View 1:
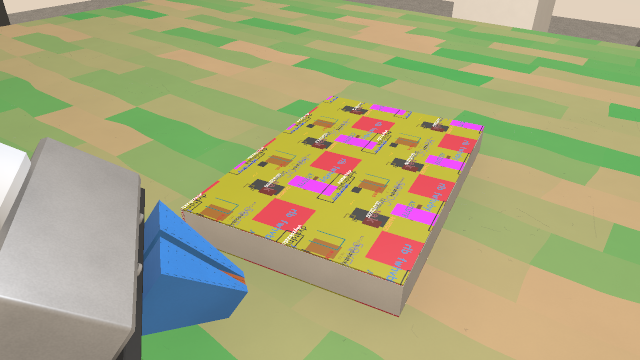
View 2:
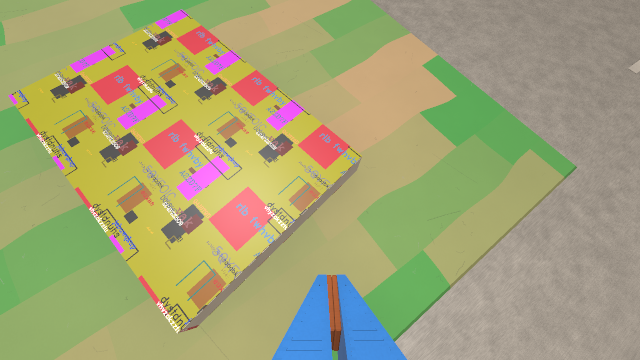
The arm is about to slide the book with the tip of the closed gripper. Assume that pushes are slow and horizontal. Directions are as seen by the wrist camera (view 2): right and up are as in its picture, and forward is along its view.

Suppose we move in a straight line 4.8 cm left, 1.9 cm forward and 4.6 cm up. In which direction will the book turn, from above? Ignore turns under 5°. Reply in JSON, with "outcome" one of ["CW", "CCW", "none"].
{"outcome": "none"}

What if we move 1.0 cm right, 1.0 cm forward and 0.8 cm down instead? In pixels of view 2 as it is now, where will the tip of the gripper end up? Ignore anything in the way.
[346, 291]

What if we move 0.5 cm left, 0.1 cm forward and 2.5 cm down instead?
[321, 331]

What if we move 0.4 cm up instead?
[330, 277]

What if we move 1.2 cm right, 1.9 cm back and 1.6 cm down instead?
[360, 338]

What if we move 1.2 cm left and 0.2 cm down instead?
[308, 290]
